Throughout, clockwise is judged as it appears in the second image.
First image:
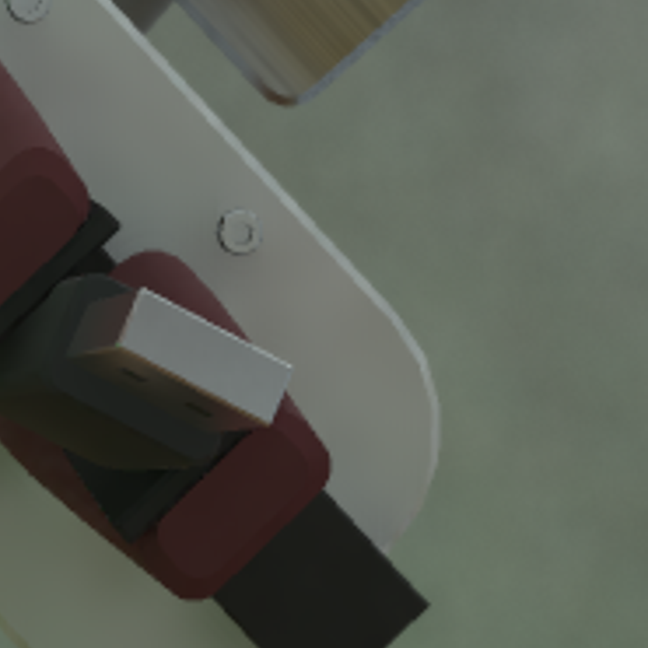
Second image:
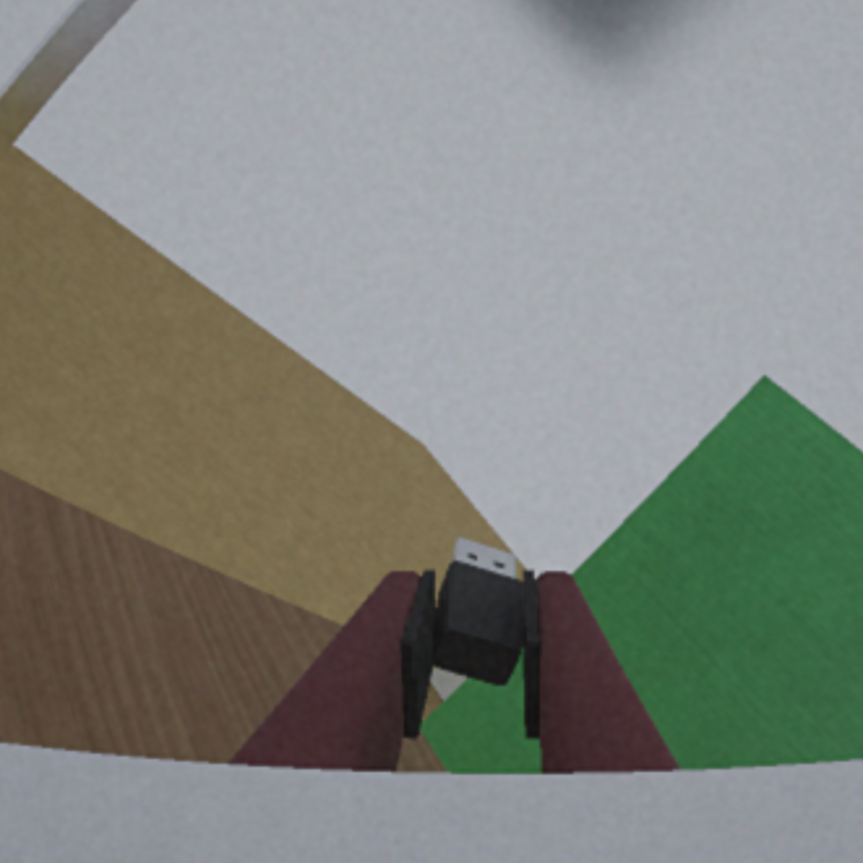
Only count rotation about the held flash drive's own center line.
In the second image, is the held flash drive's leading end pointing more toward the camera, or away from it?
Away

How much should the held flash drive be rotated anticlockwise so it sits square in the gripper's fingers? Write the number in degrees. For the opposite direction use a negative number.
20.0
